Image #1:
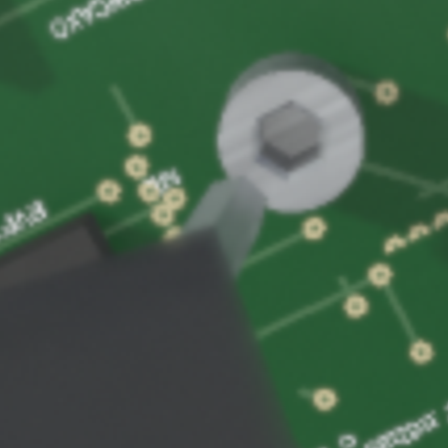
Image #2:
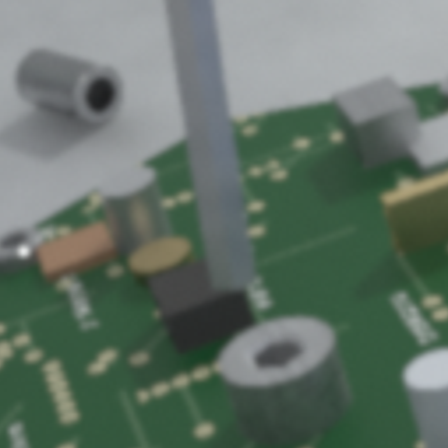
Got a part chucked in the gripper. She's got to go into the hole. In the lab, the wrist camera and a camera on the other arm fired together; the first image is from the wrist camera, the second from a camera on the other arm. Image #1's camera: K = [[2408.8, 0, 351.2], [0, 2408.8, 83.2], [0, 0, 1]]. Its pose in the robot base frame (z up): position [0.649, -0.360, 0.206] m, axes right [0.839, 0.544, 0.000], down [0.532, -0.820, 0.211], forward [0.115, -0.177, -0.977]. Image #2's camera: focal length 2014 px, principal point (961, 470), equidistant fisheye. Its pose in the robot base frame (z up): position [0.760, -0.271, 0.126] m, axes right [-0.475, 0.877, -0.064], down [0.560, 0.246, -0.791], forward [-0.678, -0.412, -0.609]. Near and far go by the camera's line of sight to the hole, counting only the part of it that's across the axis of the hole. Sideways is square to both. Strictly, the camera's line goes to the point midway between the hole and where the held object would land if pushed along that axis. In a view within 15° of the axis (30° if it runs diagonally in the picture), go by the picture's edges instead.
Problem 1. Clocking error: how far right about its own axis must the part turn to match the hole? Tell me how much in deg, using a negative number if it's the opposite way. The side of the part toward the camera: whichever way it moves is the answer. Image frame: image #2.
11
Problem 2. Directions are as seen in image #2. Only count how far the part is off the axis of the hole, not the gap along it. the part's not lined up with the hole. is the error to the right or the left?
to the left
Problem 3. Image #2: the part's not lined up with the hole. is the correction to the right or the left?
to the right
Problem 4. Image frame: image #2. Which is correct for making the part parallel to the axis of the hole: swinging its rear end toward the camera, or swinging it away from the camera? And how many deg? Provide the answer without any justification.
Toward, 1 degree
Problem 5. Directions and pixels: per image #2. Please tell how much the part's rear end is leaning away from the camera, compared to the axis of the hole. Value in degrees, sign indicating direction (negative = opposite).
1
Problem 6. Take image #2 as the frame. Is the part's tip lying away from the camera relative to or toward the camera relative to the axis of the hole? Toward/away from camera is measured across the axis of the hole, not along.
Away
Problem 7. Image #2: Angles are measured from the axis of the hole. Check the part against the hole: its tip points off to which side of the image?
Left
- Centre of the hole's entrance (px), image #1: (290, 141)
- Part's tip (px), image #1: (236, 205)
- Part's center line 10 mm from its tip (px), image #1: (222, 230)
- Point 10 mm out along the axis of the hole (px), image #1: (287, 175)
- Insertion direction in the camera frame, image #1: [0.00, -0.21, 0.98]
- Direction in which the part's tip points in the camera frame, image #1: [0.05, -0.12, 0.99]
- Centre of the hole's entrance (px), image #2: (276, 350)
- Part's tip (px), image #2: (234, 280)
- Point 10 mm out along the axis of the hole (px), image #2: (247, 255)
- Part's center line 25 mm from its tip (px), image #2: (192, 20)
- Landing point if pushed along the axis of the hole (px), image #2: (249, 331)
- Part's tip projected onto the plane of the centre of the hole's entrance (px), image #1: (240, 185)
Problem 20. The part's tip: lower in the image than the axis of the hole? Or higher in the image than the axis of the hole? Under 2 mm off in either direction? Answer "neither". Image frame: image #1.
Lower
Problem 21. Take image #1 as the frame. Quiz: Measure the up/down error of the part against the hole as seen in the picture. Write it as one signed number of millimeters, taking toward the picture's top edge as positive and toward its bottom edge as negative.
-3 mm
